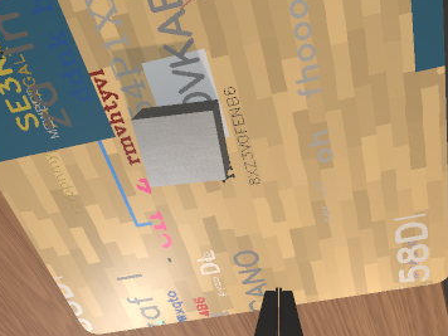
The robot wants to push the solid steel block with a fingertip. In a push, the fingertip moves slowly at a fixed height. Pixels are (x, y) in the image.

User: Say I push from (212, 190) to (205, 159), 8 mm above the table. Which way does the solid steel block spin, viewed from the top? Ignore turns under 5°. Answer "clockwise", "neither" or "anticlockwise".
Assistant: anticlockwise
